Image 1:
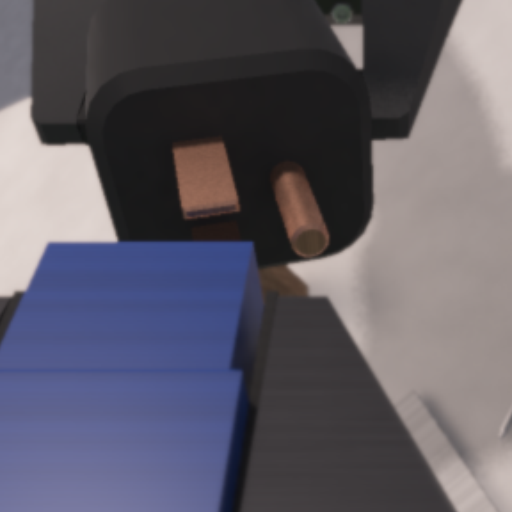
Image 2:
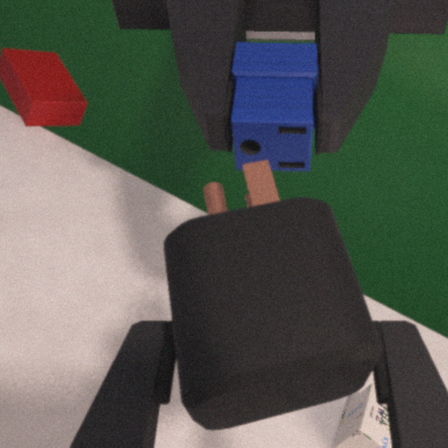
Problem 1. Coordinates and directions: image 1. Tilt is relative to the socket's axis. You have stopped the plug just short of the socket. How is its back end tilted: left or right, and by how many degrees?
Left, 13°

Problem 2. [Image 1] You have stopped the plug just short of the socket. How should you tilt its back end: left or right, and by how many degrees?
Right, 13°

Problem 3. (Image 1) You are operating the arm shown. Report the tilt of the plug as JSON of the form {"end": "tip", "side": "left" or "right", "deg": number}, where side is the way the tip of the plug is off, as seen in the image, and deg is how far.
{"end": "tip", "side": "right", "deg": 13}

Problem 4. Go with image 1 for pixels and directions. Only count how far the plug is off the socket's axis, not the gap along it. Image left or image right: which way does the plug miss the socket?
Image right

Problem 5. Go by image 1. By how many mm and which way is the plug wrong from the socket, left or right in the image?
8.8 mm right

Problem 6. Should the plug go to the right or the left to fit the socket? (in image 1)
It should go to the left.

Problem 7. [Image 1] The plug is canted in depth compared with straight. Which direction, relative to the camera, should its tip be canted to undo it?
Away from the camera

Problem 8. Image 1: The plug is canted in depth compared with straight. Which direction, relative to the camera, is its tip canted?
Toward the camera
